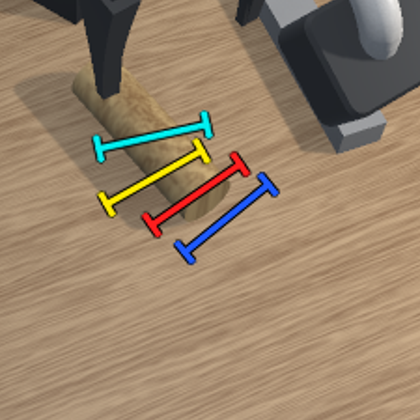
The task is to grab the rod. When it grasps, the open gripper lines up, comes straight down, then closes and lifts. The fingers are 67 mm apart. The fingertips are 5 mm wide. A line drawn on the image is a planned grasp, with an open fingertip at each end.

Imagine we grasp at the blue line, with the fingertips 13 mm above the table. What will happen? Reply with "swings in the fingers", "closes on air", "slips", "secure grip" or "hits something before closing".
closes on air
